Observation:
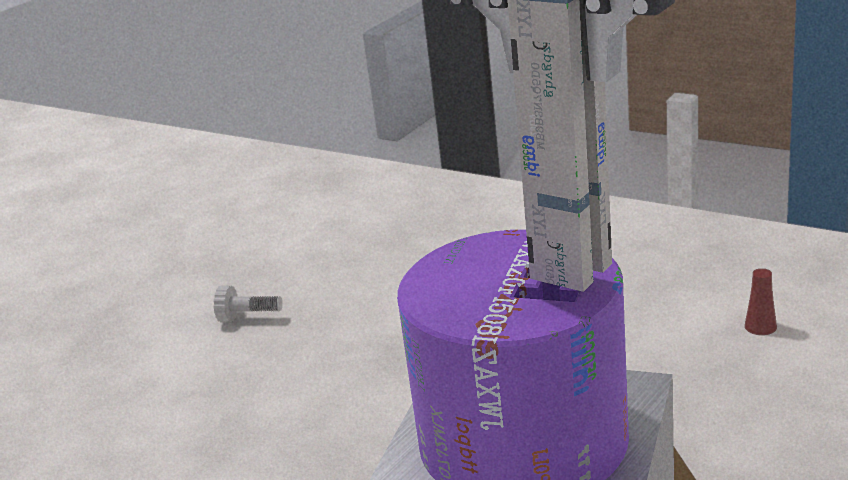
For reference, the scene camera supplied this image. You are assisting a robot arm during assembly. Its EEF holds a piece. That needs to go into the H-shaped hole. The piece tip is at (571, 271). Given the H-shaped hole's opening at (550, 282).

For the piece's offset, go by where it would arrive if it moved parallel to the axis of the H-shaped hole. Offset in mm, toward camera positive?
4.3 mm

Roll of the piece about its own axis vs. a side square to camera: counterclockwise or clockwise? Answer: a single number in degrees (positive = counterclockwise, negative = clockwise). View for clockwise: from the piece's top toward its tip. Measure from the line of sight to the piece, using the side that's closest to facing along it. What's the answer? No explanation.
-31

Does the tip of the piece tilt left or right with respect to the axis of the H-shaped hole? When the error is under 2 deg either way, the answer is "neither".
neither

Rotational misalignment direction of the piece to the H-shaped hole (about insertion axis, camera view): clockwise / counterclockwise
clockwise

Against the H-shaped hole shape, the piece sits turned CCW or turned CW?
CW

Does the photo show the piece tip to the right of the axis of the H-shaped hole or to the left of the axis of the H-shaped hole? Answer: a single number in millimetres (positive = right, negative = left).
7.4

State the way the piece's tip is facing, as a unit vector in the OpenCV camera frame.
[0.11, 0.88, 0.47]

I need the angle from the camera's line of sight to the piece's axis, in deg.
60

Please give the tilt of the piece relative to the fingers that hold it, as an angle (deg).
2

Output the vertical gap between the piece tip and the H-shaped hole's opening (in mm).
6.5
